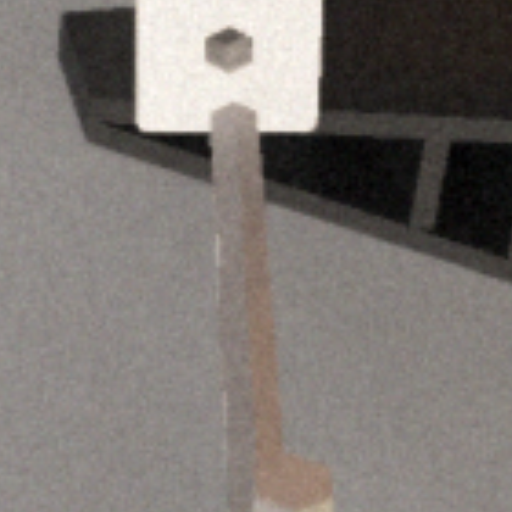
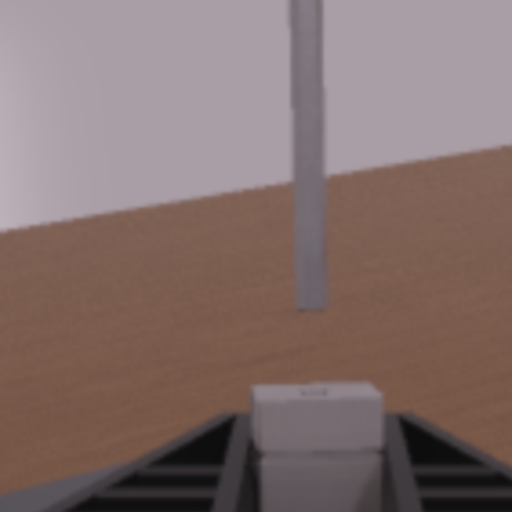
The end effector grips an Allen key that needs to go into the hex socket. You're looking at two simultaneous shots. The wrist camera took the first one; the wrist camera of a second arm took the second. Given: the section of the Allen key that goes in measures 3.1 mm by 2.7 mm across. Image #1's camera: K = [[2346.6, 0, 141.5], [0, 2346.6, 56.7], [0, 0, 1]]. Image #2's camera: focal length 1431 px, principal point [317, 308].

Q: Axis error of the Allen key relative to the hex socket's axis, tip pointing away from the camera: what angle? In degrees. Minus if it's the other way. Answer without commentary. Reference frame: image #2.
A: 0
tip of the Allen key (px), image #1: [233, 121]
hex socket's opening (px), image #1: [228, 51]
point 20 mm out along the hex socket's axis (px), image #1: [240, 244]
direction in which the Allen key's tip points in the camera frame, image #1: [0.00, -0.51, 0.86]
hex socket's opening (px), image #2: [314, 391]
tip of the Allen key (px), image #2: [312, 309]
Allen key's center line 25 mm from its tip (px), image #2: [306, 38]
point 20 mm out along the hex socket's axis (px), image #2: [310, 176]
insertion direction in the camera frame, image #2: [0.02, 1.00, 0.07]
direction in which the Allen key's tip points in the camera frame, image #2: [0.02, 1.00, 0.07]
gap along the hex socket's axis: 7.6 mm
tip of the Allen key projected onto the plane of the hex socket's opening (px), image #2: [313, 391]
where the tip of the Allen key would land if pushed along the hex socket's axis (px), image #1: [229, 53]
